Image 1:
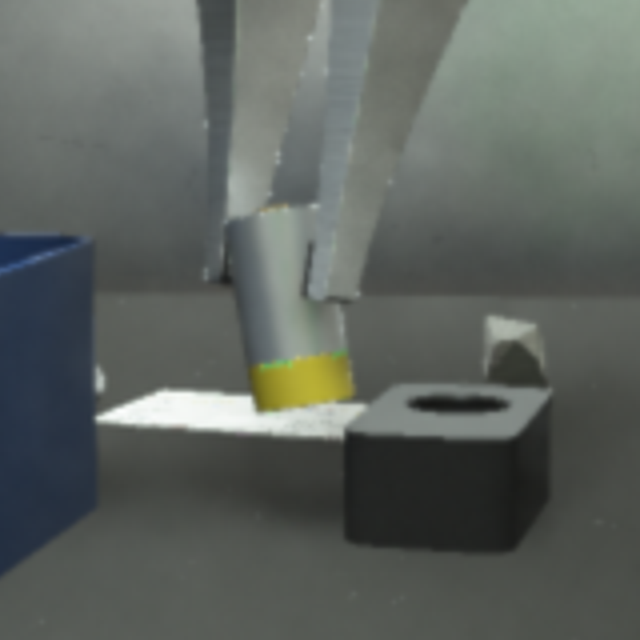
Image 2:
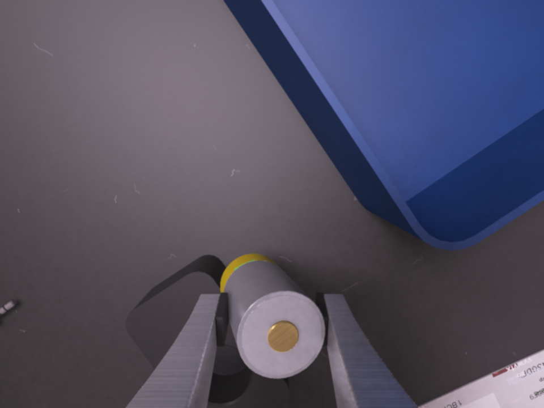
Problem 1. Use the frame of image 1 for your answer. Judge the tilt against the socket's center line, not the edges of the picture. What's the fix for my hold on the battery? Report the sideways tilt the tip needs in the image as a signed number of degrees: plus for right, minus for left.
-10°
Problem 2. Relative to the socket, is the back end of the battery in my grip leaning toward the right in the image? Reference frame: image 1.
No
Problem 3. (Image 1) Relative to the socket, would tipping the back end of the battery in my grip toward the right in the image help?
Yes
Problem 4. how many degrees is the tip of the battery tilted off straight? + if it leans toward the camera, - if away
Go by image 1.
+8°
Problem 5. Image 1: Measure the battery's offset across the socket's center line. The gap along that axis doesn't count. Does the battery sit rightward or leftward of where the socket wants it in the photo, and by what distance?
Leftward, 39.3 mm
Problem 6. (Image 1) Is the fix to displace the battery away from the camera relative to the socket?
Yes
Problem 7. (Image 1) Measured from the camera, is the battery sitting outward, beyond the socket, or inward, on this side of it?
Inward
